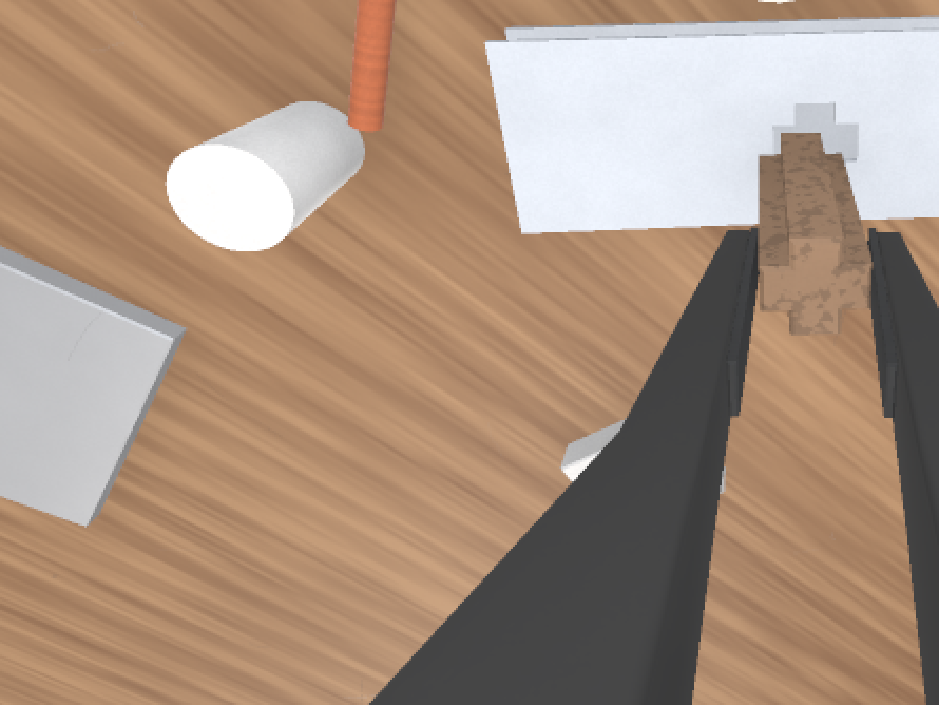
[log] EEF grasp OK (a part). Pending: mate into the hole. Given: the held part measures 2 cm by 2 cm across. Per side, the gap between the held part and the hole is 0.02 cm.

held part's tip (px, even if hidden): (800, 171)
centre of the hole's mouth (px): (815, 144)
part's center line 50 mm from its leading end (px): (814, 274)
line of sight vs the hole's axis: 20 degrees
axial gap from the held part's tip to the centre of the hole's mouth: 2.4 mm
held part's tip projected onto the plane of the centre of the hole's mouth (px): (799, 167)
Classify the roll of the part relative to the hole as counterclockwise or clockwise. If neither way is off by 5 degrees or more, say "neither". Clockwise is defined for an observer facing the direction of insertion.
neither
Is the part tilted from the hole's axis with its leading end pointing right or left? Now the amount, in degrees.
0 degrees
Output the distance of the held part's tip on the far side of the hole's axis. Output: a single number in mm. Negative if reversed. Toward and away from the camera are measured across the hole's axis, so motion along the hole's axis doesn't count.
5.3
